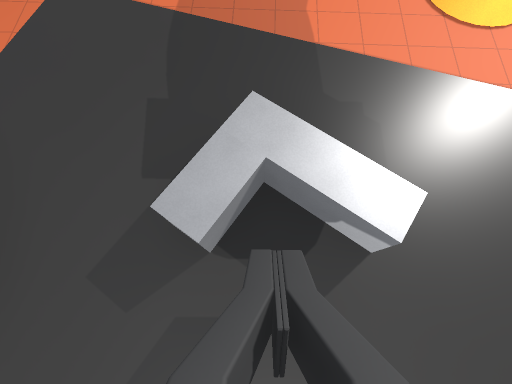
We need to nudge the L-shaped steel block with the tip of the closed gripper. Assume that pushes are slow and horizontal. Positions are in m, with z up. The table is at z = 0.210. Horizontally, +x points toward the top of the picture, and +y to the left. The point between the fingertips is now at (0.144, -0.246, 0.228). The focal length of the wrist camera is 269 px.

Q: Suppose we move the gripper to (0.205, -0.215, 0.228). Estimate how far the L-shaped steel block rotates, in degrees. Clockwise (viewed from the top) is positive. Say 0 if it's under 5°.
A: 52

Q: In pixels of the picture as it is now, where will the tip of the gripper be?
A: (205, 132)

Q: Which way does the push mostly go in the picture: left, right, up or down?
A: up
